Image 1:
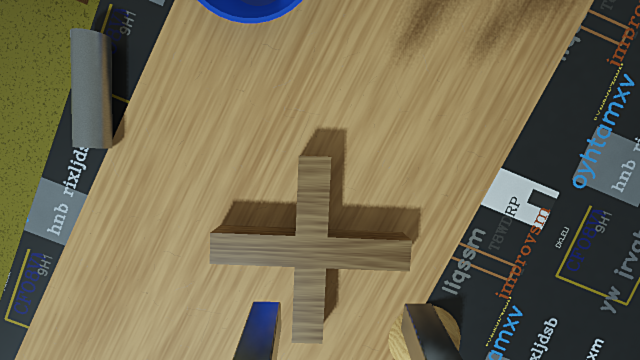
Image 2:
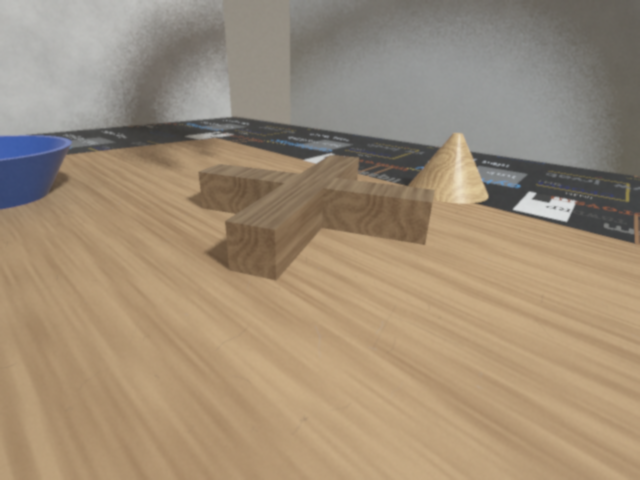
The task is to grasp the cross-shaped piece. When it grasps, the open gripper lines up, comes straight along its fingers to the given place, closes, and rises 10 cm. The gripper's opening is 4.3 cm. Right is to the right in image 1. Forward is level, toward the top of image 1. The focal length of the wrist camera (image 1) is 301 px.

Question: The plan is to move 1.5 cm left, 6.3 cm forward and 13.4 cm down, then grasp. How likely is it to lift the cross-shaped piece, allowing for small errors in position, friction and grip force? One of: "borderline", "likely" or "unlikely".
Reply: borderline
